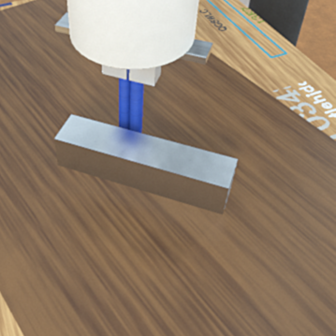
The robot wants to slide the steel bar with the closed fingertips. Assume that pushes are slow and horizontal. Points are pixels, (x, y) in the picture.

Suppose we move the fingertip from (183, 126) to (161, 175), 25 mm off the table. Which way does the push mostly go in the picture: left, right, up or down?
down

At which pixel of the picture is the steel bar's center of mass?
(143, 162)

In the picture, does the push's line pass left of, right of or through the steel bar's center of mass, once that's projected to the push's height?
Right of it

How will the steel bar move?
It slides, and turns clockwise by about 30° (seen from above).
